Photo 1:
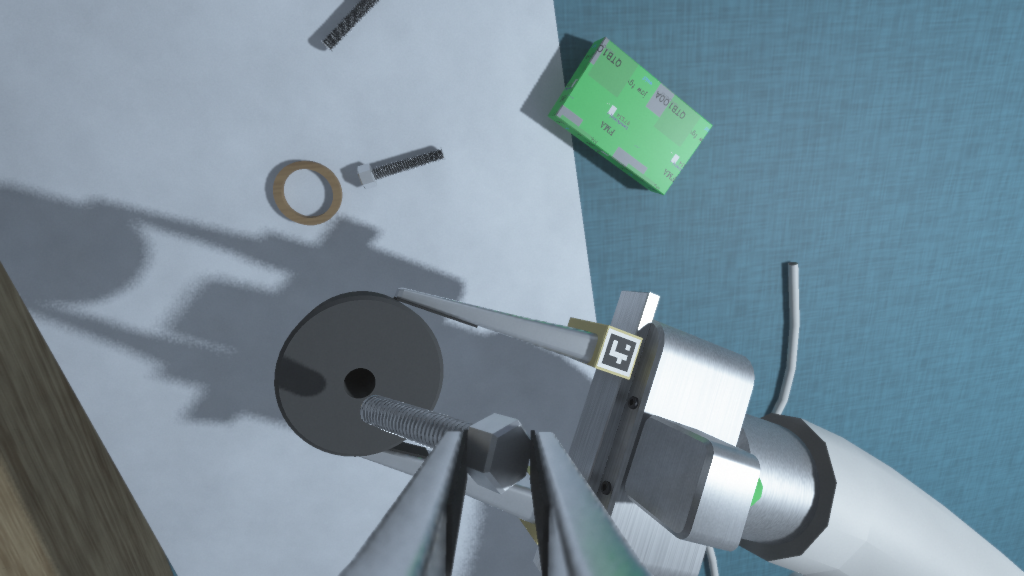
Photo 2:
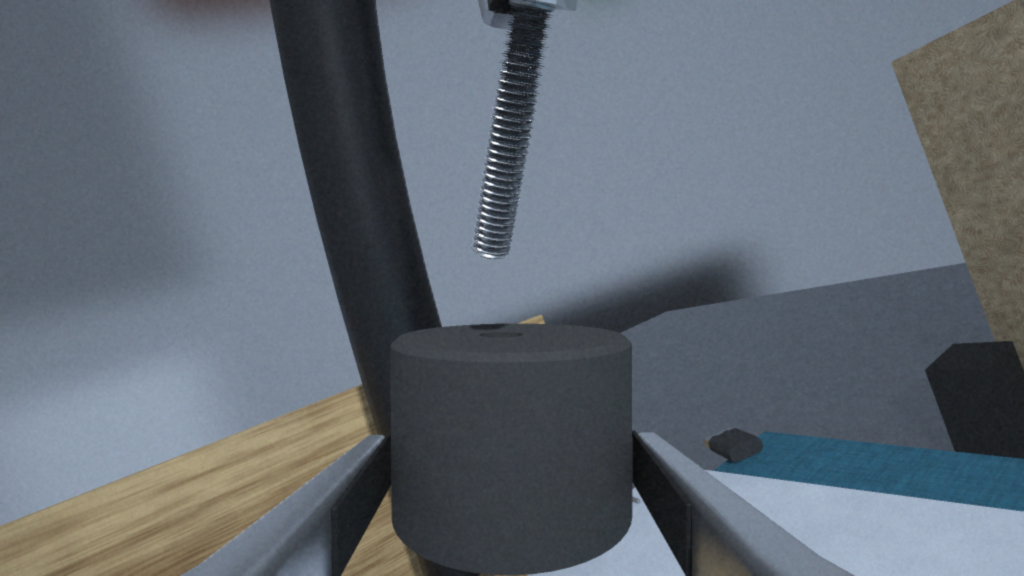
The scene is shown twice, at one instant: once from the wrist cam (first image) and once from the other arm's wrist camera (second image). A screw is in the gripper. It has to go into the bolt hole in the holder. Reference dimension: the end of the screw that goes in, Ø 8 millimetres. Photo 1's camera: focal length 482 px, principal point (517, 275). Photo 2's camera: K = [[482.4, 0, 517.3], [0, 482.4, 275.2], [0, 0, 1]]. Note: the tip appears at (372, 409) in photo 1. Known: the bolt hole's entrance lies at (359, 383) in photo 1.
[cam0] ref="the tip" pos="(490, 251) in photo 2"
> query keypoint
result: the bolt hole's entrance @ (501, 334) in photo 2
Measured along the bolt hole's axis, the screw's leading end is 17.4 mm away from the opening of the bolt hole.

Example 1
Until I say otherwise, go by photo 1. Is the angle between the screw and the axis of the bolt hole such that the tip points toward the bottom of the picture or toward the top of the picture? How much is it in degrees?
Down, 1°
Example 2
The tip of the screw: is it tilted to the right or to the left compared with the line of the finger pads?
Left
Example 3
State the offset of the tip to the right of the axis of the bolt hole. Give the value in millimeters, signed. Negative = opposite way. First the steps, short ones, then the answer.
Tip at (372, 409), bolt hole at (359, 383)
Gap along the axis ≈ 17.4 mm
Pushed straight in, it lands at (370, 393)
Its miss has a component of 10.4 px to the right
Scale that way ≈ 3.46 px/mm
Offset = 10.4 / 3.46 = 3.0 mm
So: +3.0
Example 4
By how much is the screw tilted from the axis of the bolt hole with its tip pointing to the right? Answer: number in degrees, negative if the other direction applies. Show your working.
Tip at (372, 409)
50 mm back along its center line: (504, 454)
If it were straight, that would be at (384, 487)
The difference has a component of 126.1 px to the right
At about 5.37 px/mm, that's 126.1 / 5.37 = 23.5 mm
Its rear end leans asin(23.5 / 50) = 28° that way, so its tip points to the left
So: -28
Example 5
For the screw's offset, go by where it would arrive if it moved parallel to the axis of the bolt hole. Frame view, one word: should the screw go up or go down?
up
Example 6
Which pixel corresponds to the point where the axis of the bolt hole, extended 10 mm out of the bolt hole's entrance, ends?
(360, 391)
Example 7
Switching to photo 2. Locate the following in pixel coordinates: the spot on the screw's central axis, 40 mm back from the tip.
(527, 34)
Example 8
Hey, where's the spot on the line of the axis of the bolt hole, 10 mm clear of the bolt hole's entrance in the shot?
(501, 287)
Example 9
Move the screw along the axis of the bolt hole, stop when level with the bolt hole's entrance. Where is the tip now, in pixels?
(490, 337)
